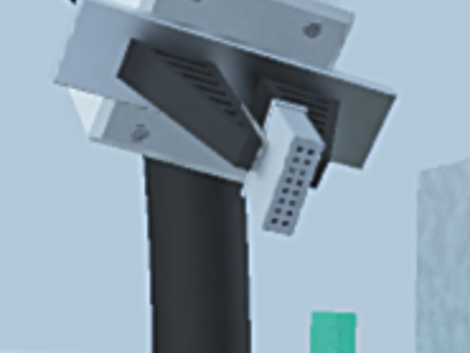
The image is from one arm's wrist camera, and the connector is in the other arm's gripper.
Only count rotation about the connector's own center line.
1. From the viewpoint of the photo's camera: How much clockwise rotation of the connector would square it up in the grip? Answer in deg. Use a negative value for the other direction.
+4
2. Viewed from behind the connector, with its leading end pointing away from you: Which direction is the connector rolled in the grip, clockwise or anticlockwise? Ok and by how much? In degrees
Clockwise, 4 deg
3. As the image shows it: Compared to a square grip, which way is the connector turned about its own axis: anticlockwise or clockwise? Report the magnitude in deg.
Anticlockwise, 4 deg
